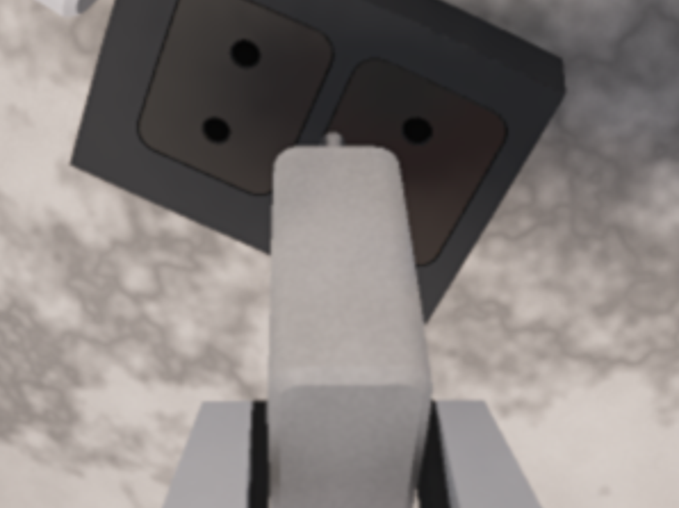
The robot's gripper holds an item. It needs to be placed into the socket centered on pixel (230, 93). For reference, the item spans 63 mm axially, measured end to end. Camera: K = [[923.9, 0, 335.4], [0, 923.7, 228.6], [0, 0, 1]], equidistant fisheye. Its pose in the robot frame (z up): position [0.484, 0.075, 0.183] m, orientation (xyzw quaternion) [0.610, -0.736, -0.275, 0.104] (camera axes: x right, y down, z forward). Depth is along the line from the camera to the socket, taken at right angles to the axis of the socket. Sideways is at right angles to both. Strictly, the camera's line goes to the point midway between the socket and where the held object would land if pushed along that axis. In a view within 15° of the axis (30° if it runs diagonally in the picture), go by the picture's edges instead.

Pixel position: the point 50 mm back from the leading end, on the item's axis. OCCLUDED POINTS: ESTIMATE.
(341,404)

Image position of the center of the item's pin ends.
(330,188)

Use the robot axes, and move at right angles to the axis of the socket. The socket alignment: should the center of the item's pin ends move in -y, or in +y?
+y

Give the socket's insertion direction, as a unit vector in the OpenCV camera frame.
[0.18, -0.53, 0.83]

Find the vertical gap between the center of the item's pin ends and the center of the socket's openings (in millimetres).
27 mm

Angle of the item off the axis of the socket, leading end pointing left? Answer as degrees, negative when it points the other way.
14

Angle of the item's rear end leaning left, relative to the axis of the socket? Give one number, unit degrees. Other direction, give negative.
-14

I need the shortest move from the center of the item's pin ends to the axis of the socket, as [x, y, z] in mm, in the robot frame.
[10.4, 24.1, 0.0]

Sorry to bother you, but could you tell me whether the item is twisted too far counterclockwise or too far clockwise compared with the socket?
Counterclockwise

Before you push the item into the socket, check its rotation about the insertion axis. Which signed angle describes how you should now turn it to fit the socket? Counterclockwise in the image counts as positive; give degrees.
-20°

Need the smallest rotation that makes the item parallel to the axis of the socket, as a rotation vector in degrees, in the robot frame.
[-11, 8, 0]

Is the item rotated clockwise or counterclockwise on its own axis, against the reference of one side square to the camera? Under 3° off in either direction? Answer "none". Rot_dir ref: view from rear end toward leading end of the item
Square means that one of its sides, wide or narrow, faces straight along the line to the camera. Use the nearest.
Clockwise

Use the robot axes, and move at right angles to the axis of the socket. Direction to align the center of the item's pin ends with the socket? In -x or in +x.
+x

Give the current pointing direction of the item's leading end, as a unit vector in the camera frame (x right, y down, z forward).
[-0.03, -0.61, 0.79]

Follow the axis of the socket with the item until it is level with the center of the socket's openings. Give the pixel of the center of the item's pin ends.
(355,122)

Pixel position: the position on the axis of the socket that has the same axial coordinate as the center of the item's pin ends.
(188,154)

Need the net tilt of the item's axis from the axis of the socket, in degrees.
14°
